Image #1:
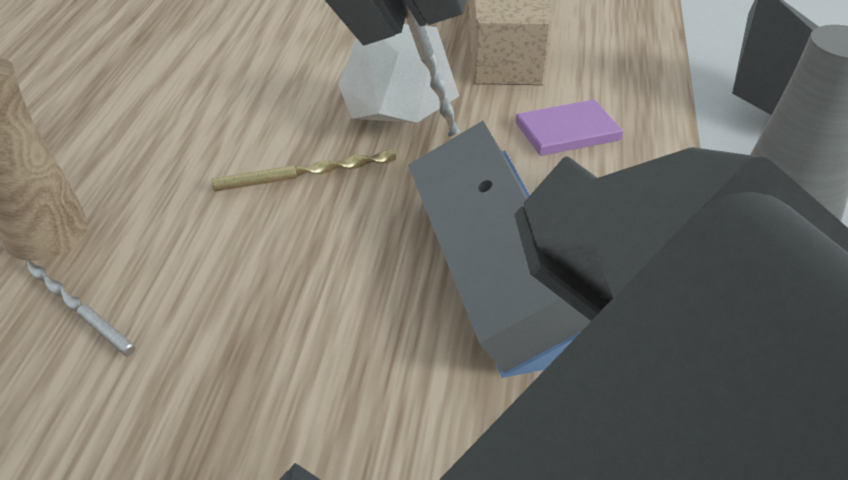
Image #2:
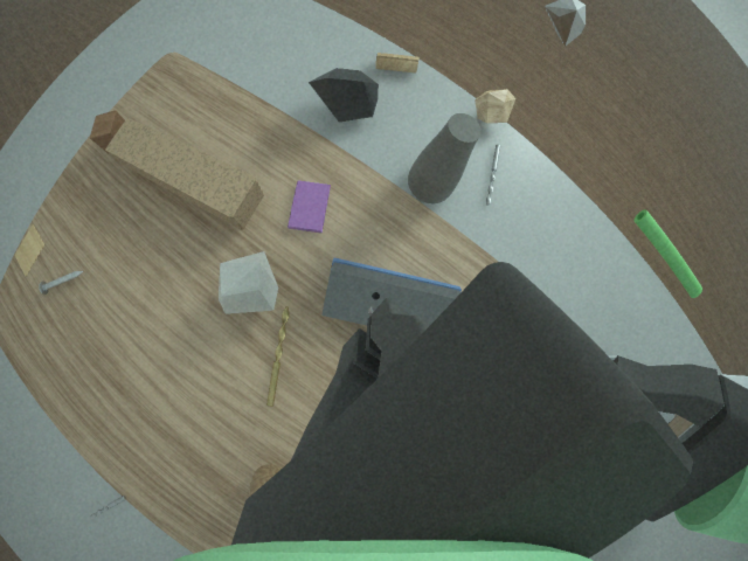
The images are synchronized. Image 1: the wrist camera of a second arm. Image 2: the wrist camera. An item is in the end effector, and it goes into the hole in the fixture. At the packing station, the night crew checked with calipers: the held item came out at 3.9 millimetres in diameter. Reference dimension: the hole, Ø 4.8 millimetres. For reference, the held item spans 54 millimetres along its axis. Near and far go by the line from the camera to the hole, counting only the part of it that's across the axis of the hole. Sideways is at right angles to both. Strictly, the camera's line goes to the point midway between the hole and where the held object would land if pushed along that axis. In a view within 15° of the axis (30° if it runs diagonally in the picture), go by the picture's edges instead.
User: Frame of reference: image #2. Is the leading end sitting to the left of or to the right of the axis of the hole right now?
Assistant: left
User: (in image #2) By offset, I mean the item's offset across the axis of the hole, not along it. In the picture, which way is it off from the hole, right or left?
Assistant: left
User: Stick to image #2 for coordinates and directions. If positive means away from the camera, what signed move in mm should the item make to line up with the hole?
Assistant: +1.1 mm
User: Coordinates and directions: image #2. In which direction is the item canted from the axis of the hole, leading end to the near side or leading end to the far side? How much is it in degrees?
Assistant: 9° to the far side
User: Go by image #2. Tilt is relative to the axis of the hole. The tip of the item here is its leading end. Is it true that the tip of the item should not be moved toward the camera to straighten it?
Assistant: No
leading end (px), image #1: (454, 133)
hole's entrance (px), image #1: (485, 186)
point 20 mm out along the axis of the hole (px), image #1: (457, 142)
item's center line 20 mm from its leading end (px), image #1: (436, 81)
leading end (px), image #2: (371, 310)
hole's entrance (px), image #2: (375, 296)
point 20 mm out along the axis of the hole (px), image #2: (375, 310)
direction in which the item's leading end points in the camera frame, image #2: [-0.12, -0.19, 0.97]
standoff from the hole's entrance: 21.8 mm
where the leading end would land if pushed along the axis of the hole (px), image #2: (371, 294)
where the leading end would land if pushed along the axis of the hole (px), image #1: (484, 180)
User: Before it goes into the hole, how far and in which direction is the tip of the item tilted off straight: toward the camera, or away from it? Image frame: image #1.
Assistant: 6° away from the camera
